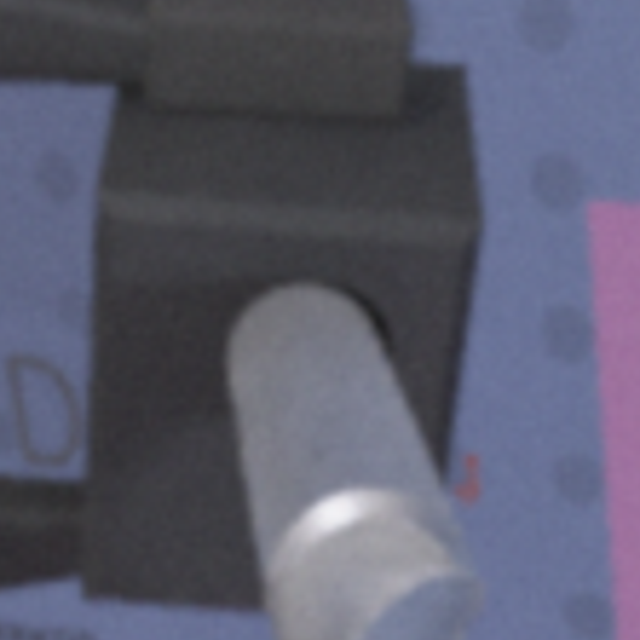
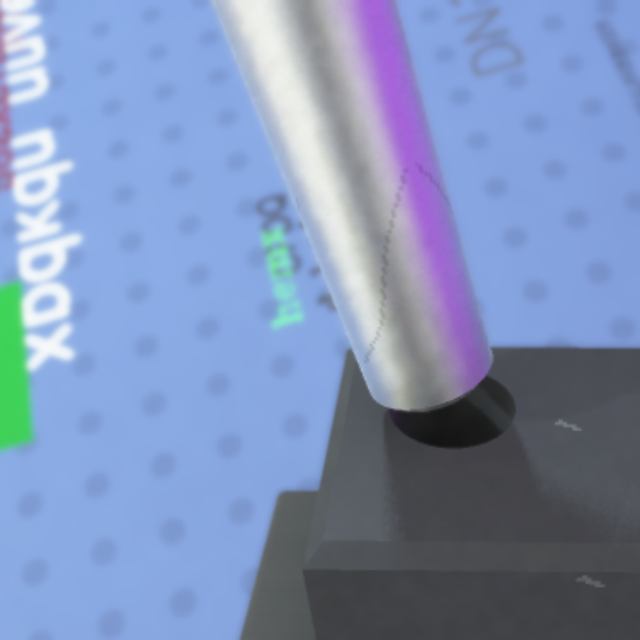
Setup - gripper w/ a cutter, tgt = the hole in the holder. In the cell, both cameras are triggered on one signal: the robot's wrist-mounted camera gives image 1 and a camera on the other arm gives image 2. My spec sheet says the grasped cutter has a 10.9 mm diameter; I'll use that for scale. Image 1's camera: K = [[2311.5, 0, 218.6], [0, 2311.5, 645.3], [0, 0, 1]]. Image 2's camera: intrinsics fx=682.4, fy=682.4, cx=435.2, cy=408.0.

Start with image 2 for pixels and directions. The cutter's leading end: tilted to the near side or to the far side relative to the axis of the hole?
Near side
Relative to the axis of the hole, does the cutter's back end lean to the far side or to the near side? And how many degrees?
Far side, 3.3°
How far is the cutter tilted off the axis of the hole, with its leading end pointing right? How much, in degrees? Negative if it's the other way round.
15.7
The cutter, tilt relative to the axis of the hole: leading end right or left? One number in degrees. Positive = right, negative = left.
15.7
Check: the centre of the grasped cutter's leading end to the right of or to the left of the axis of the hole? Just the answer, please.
Left
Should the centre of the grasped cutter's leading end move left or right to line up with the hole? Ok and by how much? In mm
Right, 1.6 mm
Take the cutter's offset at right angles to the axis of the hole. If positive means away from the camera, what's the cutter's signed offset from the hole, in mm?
-1.3 mm
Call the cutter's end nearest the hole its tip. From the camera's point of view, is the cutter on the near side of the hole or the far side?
The near side.
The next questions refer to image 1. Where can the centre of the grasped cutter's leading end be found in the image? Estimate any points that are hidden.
(302, 355)
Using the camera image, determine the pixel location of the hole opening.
(317, 352)
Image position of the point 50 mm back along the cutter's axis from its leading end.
(366, 572)
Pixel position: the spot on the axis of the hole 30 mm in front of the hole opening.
(314, 575)
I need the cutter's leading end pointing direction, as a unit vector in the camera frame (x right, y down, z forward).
[-0.03, -0.35, 0.94]
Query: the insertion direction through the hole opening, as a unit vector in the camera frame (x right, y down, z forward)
[0.04, -0.58, 0.81]
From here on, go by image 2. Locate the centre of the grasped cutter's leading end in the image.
(433, 380)
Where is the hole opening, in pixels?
(452, 405)
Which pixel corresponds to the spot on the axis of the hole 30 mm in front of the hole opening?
(459, 36)
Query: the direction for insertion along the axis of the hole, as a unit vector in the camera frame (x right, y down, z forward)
[0.00, 0.78, 0.63]
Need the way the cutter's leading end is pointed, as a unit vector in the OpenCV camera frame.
[0.27, 0.78, 0.56]
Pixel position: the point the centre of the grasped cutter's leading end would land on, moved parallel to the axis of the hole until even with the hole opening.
(433, 414)
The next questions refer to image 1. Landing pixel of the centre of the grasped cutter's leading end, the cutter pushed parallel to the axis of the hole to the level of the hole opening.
(302, 331)
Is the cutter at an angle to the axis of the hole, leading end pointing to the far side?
Yes
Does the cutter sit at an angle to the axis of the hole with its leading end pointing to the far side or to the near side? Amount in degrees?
Far side, 15.5°
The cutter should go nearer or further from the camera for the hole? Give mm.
Further, 1.7 mm.
